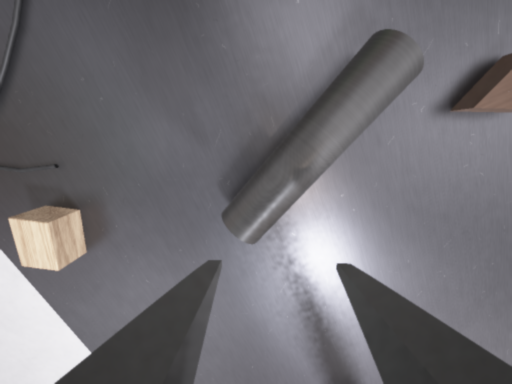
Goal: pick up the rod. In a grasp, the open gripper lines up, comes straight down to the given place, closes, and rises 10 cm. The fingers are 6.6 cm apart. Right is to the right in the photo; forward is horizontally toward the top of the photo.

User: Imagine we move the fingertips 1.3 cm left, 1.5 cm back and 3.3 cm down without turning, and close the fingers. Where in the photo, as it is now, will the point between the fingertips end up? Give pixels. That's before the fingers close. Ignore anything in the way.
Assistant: (256, 252)

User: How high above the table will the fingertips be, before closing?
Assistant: 4.7 cm

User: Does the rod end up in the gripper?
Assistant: No

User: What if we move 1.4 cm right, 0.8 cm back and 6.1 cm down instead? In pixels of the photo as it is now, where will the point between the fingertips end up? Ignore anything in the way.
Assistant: (288, 227)

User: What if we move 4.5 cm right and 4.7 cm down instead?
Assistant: (329, 227)

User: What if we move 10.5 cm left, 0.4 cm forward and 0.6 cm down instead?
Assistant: (109, 248)

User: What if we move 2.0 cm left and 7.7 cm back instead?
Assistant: (245, 355)

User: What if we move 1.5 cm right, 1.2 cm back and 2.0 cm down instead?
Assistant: (296, 259)

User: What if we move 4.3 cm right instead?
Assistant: (353, 265)

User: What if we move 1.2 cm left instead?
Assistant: (258, 263)

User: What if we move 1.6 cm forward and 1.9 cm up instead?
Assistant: (282, 262)
